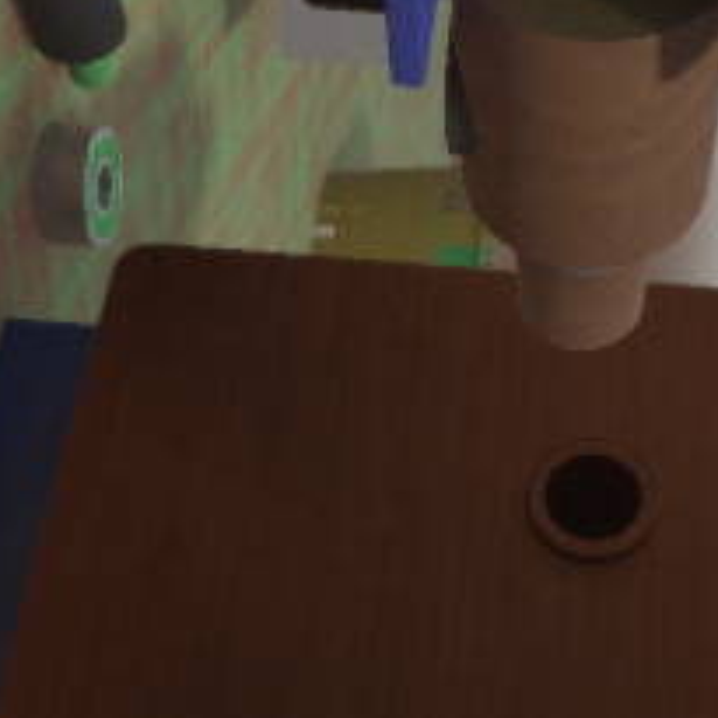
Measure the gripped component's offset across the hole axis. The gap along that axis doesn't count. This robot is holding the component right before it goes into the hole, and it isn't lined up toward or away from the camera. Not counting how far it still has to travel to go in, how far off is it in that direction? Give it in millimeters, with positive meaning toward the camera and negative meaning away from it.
+8 mm

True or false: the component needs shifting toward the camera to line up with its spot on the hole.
False

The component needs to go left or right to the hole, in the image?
Right

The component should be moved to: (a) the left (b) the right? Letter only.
b

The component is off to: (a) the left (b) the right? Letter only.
a

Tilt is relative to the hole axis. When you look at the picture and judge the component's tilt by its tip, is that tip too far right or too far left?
The tip is too far right.
